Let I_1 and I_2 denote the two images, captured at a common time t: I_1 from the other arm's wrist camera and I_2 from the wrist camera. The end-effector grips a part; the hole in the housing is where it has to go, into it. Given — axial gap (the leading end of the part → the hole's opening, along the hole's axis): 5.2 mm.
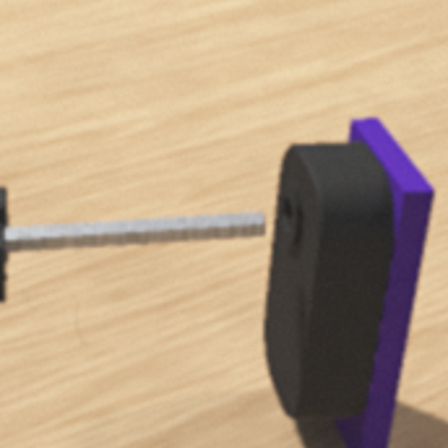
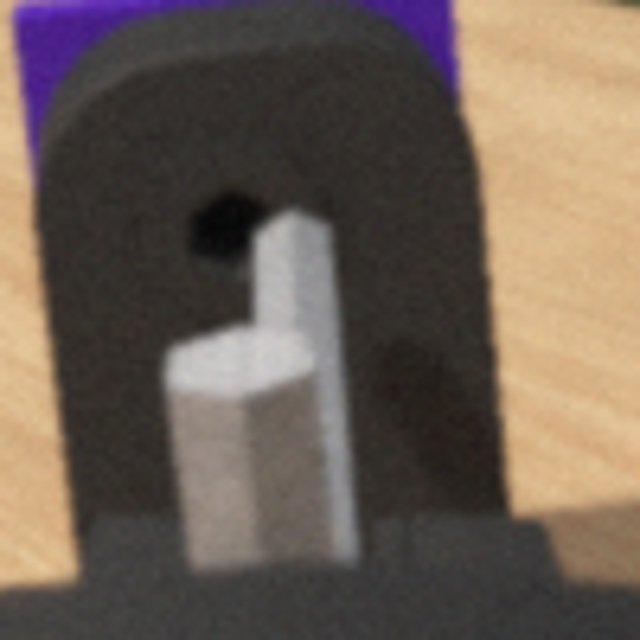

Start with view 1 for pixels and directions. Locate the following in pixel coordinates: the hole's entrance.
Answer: (287, 214)

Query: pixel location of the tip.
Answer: (263, 224)

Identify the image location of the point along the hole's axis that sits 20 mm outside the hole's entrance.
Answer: (177, 219)

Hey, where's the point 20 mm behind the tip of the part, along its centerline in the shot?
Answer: (150, 231)

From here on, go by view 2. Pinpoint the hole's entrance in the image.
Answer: (233, 232)

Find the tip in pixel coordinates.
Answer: (294, 248)

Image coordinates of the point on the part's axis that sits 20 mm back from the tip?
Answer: (301, 384)

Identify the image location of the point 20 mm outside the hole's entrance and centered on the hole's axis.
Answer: (249, 341)

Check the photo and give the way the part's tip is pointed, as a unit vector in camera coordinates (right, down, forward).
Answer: [-0.03, -0.25, 0.97]

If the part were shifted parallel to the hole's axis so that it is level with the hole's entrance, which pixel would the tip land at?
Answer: (289, 223)

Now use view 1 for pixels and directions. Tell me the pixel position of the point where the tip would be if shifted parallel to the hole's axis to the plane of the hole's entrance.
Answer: (292, 223)

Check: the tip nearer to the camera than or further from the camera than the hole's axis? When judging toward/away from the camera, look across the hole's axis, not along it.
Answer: nearer

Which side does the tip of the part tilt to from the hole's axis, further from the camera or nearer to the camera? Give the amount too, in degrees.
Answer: 4 degrees nearer

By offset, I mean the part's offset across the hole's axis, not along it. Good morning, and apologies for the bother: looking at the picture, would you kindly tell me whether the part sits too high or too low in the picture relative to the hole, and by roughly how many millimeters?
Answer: Too low, by 1.6 mm

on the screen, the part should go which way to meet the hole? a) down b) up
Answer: b

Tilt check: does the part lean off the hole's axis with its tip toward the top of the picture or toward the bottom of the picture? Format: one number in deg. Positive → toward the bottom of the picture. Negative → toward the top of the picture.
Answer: -1

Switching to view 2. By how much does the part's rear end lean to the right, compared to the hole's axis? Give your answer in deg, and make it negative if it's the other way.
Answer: -4

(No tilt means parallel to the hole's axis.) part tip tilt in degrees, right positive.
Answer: 4
